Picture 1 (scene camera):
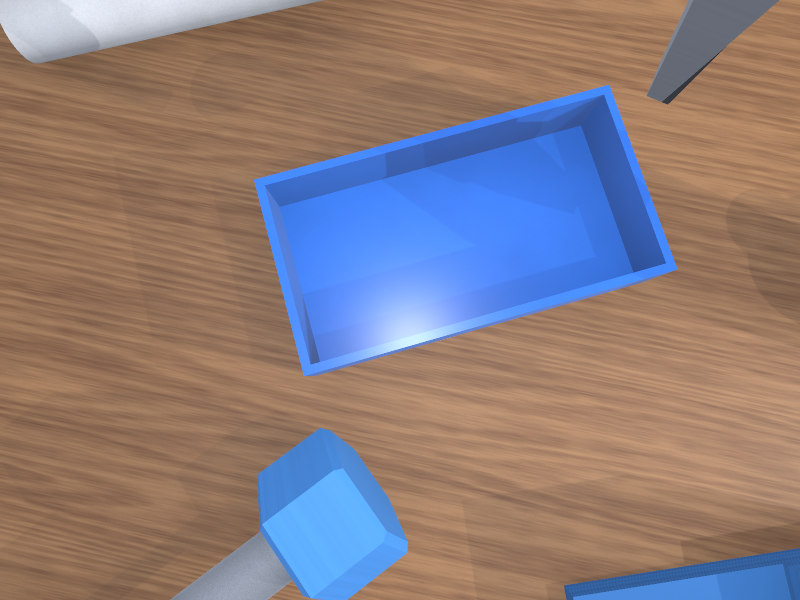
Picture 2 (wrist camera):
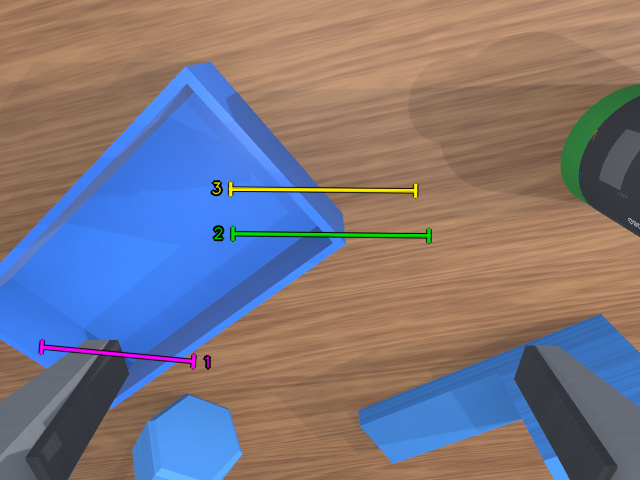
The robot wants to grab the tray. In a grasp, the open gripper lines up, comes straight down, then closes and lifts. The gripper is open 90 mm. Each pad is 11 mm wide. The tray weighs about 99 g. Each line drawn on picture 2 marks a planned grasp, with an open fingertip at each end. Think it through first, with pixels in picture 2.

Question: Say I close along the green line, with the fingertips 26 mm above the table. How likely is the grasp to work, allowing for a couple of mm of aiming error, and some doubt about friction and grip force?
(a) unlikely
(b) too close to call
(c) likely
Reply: Open fingertips: (232, 233) and (428, 235)
Way in: clear.
The fingers overlap it by 7 mm from their tips.
Width at the pads: 11 mm
Once gripped, the pads press on it about 20° from head-on.
Weight: about 99 g
Center of mass: (158, 255), 93 mm horizontally from the middle of where it's gripped
The pads can hold that.
Answer: c
